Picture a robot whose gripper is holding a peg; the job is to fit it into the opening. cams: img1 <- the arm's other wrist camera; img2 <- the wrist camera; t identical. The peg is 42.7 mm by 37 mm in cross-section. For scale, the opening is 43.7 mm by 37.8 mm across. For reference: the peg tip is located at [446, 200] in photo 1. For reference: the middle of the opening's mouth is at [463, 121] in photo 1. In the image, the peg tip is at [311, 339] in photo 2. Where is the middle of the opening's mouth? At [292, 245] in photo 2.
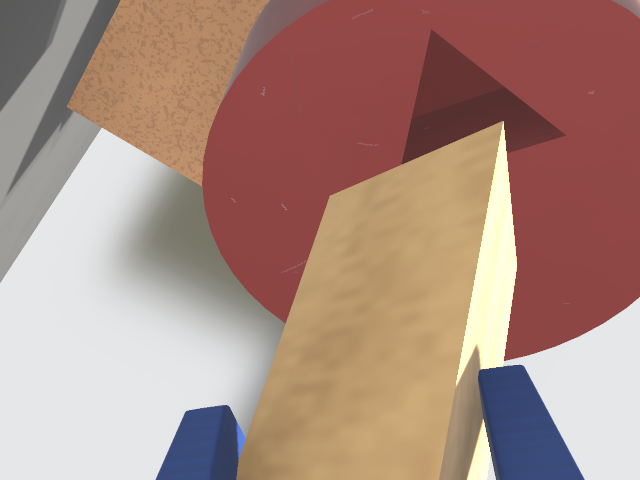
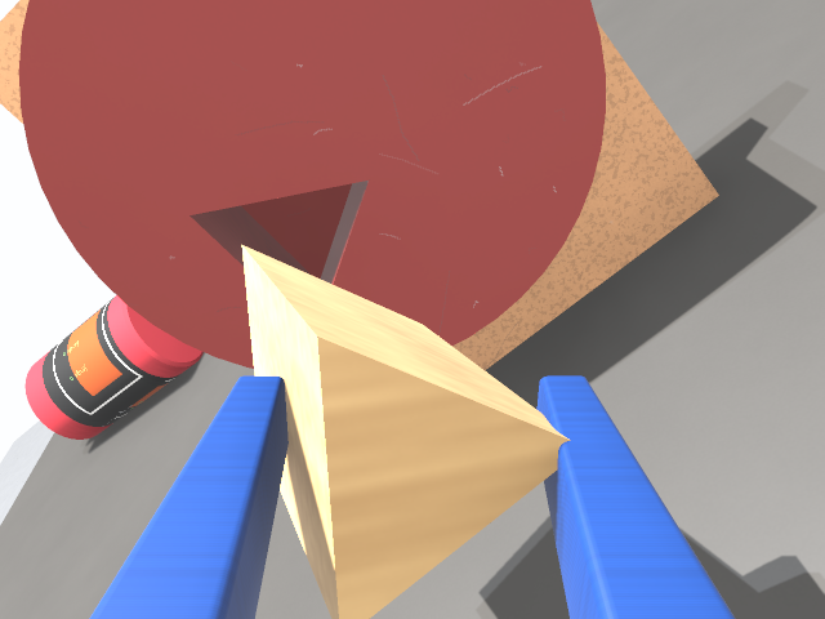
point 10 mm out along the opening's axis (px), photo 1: [467, 144]
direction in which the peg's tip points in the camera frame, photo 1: [0.28, -0.81, 0.52]
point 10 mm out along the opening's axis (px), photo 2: [289, 262]
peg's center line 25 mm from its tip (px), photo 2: [339, 375]
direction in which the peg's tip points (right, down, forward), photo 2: [-0.32, -0.23, 0.92]
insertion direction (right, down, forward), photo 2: [-0.07, -0.45, 0.89]
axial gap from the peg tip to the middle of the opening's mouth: 37.2 mm
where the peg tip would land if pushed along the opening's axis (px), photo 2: [316, 267]
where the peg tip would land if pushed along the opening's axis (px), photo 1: [437, 104]
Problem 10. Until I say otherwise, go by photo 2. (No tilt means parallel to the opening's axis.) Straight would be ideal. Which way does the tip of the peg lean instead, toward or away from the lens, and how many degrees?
Away from the lens, 15°
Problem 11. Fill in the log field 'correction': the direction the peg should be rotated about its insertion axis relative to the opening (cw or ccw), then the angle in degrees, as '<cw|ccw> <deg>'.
ccw 40
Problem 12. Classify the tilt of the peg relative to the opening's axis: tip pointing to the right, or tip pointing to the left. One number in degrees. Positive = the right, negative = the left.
-12
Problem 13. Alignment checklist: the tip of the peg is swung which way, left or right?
left
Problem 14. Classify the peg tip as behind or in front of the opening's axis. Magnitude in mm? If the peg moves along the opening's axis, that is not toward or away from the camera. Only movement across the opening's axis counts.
behind, 5.0 mm
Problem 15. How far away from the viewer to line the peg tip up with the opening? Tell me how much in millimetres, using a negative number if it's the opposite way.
-5.0
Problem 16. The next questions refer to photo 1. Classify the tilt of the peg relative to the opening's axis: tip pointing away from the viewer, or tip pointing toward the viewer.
toward
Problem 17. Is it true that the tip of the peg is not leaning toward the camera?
No
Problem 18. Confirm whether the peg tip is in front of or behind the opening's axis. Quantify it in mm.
in front, 5.8 mm
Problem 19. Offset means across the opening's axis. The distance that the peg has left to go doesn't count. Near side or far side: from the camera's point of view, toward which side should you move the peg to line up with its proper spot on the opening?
Far side
